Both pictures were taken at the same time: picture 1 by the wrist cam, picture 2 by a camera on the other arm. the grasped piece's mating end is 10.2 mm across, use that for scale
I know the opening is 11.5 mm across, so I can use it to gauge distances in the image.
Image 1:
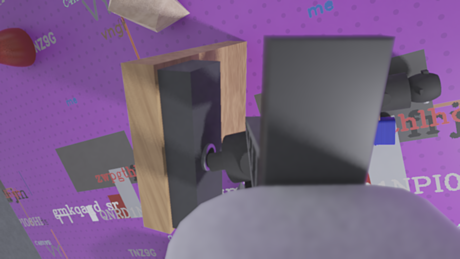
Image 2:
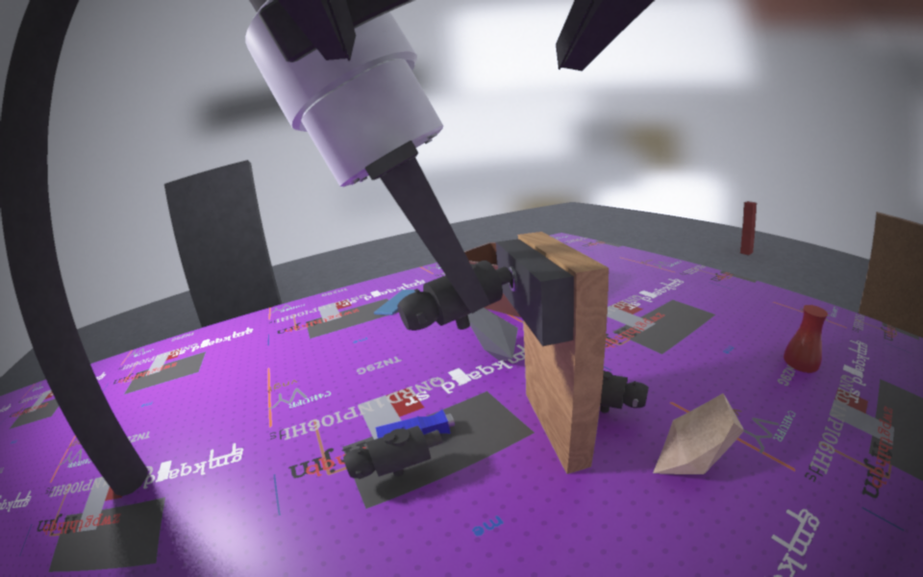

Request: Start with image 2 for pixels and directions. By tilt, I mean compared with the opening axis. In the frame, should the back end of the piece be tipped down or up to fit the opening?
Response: up

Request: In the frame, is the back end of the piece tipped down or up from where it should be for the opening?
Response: down

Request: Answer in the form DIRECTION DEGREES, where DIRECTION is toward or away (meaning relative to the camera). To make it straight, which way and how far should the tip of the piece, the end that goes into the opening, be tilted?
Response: toward 15

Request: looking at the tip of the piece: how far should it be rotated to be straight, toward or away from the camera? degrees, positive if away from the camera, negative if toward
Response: -15°

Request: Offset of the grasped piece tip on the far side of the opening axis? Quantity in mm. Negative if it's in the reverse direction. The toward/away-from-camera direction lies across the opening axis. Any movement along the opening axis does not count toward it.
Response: 0.2

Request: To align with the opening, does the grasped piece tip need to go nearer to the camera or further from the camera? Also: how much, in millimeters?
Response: 0.2 mm nearer

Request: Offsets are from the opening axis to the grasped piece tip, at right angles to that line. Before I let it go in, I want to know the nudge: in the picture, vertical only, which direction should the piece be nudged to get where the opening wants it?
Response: Down

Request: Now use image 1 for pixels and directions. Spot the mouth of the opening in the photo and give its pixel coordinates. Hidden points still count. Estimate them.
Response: x=210, y=157

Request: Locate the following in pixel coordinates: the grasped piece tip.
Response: x=211, y=162

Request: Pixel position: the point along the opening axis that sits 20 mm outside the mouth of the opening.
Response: x=245, y=163

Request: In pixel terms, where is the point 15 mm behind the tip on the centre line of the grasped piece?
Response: x=236, y=157

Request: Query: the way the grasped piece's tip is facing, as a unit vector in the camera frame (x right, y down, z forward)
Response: [-0.92, 0.21, 0.33]

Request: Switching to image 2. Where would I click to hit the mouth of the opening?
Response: x=510, y=279

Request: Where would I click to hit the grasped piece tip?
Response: x=507, y=274

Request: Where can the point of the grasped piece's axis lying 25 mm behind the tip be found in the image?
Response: x=471, y=288

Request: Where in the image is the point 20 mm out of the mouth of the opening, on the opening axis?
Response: x=478, y=284

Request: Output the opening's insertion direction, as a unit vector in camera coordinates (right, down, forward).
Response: [0.98, -0.16, 0.11]

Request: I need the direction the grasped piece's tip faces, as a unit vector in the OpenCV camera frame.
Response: [0.86, -0.36, 0.35]

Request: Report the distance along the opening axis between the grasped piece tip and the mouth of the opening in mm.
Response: 1.8 mm

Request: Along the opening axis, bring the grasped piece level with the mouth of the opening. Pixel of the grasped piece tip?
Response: x=509, y=273

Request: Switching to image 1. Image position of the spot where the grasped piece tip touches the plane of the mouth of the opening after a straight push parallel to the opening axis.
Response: x=208, y=162
